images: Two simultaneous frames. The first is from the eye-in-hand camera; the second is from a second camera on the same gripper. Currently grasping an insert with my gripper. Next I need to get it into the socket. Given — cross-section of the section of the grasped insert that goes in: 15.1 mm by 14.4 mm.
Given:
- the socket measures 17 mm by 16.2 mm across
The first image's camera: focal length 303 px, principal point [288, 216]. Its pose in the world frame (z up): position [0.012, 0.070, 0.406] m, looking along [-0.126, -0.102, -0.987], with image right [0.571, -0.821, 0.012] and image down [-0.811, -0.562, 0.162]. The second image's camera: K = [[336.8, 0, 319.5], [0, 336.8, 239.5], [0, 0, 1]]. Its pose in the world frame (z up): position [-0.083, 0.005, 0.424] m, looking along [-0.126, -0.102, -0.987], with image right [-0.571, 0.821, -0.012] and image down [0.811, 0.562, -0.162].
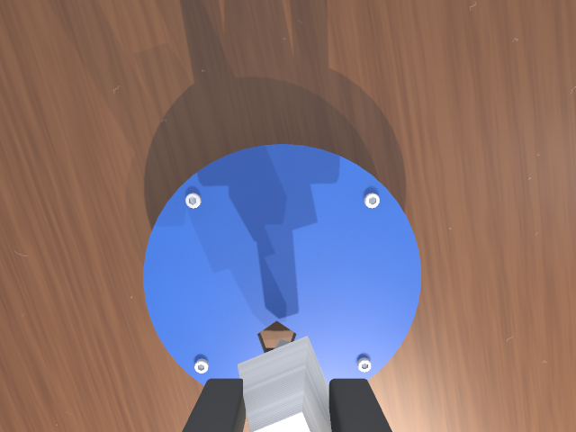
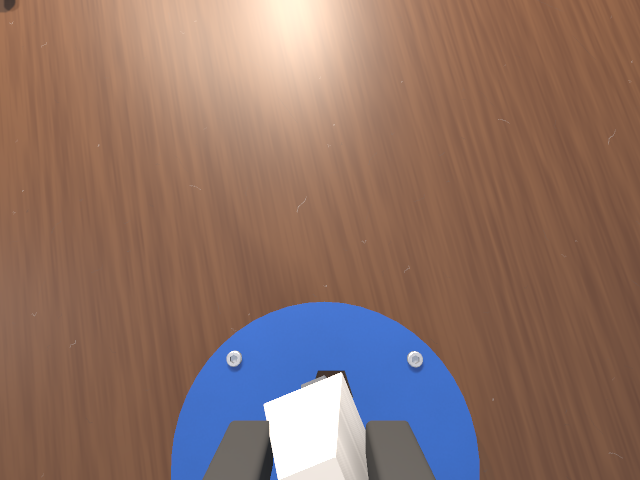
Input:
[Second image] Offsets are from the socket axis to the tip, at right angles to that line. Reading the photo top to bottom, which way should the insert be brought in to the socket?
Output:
Toward the bottom
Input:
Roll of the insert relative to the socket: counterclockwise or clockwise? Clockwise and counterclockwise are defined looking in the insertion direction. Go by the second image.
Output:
counterclockwise
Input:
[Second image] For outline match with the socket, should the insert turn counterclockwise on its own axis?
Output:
no
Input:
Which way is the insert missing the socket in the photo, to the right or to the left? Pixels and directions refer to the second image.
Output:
It's missing it to the left.
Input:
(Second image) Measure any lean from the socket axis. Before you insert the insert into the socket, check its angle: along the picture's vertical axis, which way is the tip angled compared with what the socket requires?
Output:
Up
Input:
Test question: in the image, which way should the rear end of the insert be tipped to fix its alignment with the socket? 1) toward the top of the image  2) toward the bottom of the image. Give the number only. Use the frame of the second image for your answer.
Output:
1
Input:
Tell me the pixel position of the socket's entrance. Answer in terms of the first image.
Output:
[276, 339]
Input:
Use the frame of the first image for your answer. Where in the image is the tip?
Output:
[287, 356]
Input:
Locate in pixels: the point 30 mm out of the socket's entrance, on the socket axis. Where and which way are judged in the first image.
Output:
[274, 387]
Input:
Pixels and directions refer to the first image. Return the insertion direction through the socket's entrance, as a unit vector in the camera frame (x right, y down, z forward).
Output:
[-0.01, -0.16, 0.99]
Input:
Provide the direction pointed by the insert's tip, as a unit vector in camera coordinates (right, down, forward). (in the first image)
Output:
[0.00, 0.00, 1.00]
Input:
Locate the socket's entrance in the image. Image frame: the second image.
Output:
[331, 389]
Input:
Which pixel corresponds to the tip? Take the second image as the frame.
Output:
[319, 394]
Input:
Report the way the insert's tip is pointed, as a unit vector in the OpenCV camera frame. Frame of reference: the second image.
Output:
[0.00, 0.00, 1.00]
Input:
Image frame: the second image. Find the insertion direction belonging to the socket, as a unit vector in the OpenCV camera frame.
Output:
[0.01, 0.16, 0.99]
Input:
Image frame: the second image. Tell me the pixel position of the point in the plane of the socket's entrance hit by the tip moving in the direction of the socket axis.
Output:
[319, 387]
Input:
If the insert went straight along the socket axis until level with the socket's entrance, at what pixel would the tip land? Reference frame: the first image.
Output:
[287, 341]
